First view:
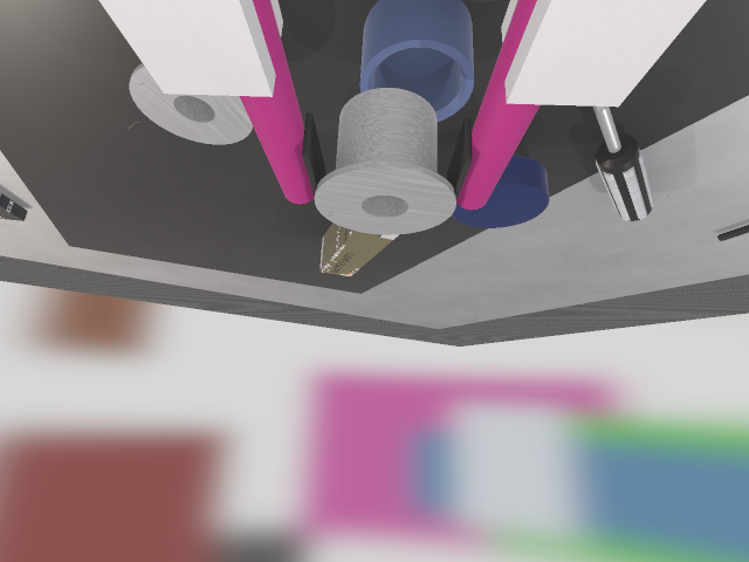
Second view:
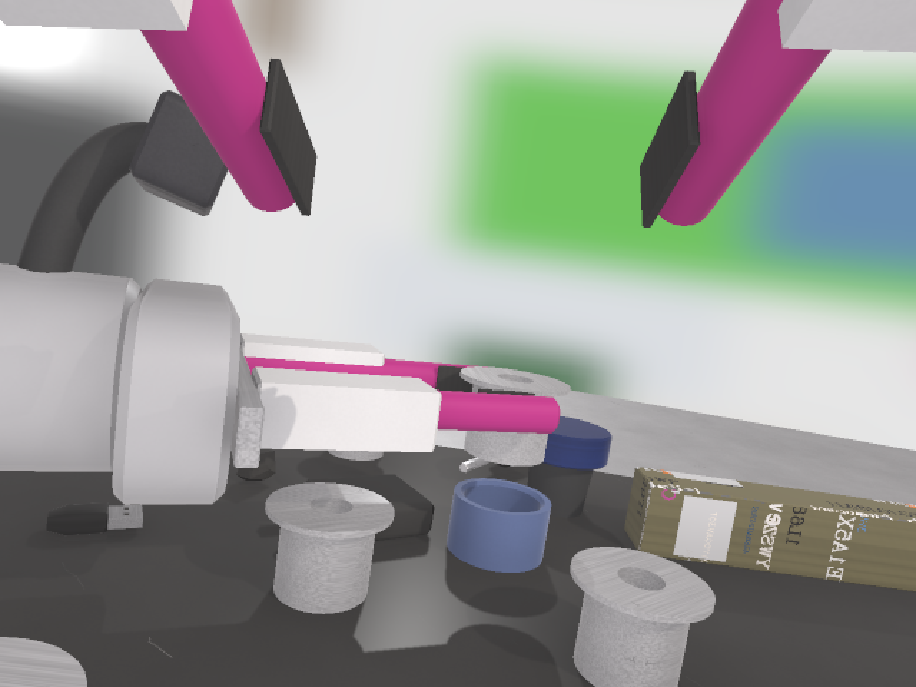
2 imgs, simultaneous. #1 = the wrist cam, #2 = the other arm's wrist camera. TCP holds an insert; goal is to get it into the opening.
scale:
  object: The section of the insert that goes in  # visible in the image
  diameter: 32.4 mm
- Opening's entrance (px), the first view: (416, 88)
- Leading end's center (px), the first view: (388, 124)
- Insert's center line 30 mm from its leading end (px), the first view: (384, 205)
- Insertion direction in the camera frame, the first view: [0.04, -0.96, 0.29]
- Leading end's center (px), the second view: (503, 452)
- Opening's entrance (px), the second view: (502, 495)
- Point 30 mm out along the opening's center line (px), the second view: (513, 427)
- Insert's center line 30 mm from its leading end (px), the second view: (515, 379)
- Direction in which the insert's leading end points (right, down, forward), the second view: [-0.14, 0.98, 0.12]
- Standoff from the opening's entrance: 22 mm
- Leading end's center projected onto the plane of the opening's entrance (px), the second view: (495, 504)
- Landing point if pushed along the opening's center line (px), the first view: (390, 70)

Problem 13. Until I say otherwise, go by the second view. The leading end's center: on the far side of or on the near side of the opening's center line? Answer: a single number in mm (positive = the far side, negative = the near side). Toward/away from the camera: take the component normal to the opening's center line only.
-13

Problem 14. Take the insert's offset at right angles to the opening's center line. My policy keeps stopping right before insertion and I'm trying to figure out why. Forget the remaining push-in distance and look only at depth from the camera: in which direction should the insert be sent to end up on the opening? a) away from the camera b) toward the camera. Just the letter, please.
a

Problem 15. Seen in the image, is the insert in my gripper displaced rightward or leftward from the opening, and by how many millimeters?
Leftward, 2 mm

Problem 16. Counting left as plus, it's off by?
2 mm
